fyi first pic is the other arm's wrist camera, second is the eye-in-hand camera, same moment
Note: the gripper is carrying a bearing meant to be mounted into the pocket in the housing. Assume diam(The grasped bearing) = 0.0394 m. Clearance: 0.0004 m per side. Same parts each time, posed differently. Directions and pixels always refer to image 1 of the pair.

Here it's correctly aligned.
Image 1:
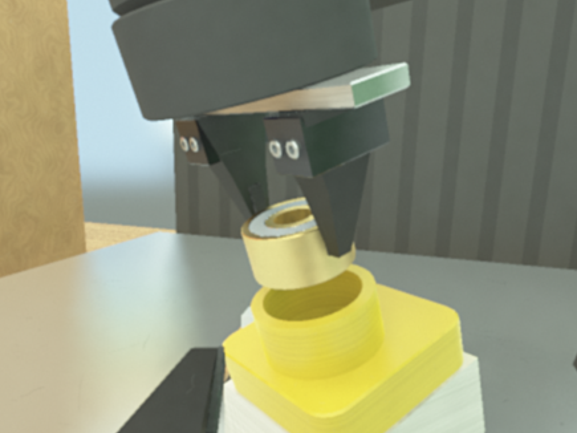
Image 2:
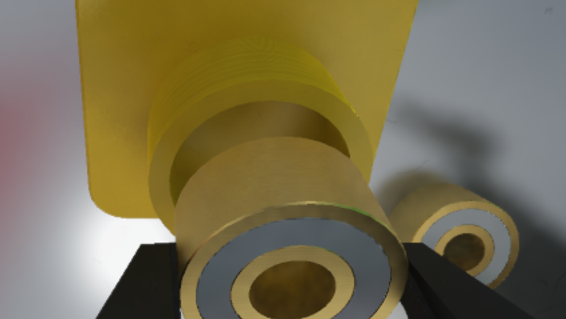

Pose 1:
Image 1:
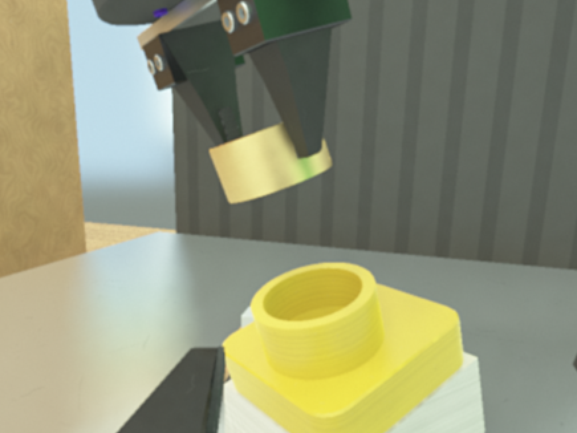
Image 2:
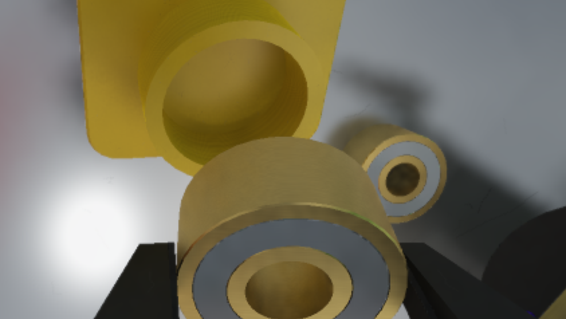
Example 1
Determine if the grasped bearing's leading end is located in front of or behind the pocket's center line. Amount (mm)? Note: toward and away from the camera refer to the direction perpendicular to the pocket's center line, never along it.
Behind, 2.1 mm

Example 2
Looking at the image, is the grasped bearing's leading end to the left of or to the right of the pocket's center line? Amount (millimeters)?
Left, 1.4 mm
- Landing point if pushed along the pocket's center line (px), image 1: [307, 291]
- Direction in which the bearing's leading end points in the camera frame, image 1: [0.34, 0.91, 0.25]

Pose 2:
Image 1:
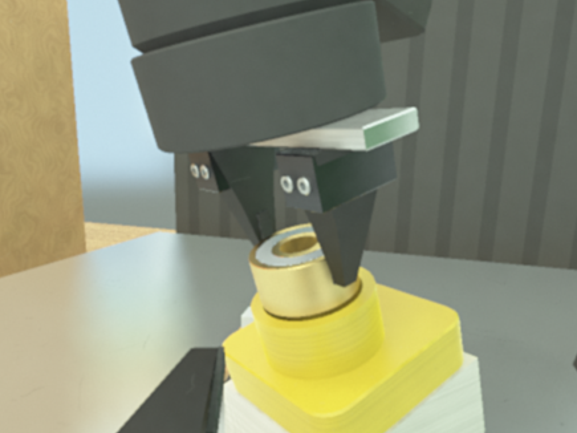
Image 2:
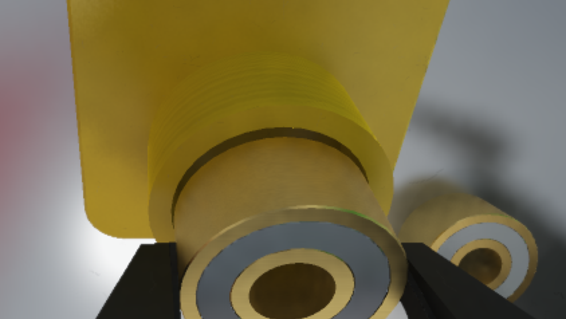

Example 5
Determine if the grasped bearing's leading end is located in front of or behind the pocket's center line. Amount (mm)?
In front, 0.2 mm

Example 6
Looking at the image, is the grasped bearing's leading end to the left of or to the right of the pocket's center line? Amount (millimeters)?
Left, 0.4 mm
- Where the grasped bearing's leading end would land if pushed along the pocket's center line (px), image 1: [311, 293]
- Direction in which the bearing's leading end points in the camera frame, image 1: [0.24, 0.88, 0.41]
